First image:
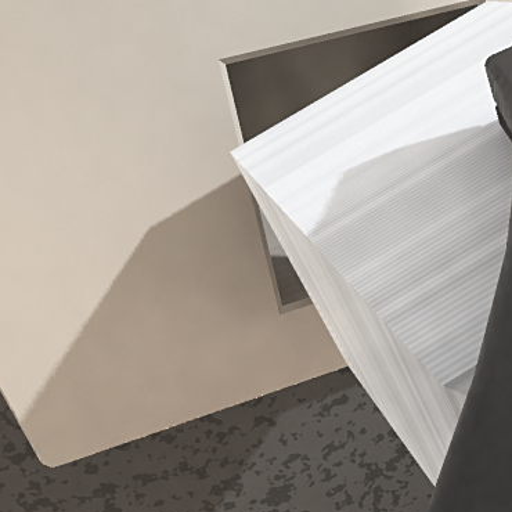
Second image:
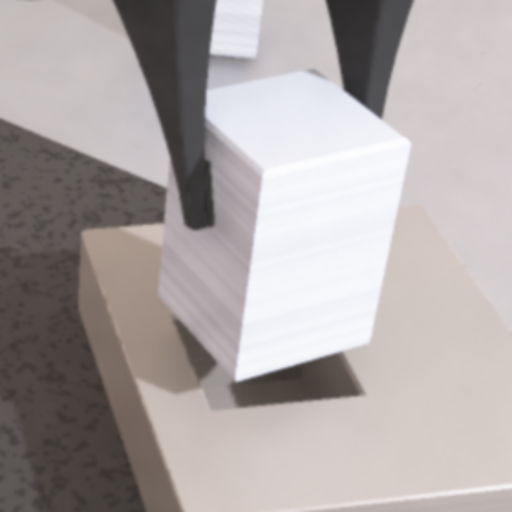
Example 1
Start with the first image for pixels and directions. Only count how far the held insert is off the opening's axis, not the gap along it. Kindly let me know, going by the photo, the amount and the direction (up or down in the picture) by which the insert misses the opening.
Down, 2.4 mm

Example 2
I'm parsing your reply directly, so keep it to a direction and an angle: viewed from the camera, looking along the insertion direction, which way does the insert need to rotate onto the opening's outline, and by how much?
clockwise 15.1°
